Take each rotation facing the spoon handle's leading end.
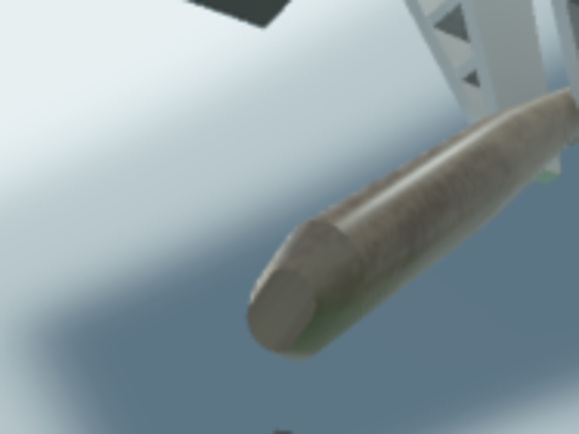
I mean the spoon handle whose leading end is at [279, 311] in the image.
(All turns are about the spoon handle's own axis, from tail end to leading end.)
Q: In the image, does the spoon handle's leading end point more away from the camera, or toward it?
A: toward
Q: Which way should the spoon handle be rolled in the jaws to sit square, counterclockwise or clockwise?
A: clockwise
